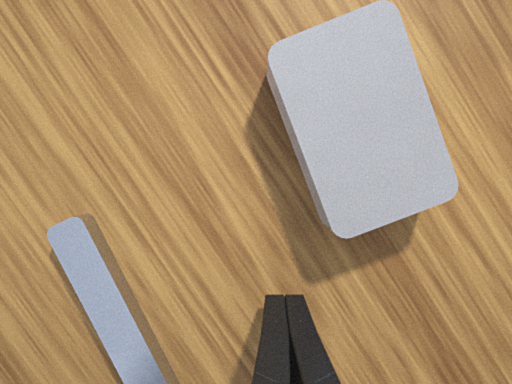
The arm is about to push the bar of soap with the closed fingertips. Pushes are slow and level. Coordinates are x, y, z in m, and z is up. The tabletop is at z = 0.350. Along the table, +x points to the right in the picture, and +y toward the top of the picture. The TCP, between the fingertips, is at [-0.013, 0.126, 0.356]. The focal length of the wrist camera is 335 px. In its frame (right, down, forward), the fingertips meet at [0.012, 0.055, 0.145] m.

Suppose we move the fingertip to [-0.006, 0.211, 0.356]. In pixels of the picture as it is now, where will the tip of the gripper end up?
[301, 120]

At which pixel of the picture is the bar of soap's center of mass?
[355, 126]

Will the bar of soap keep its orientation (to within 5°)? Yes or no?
No
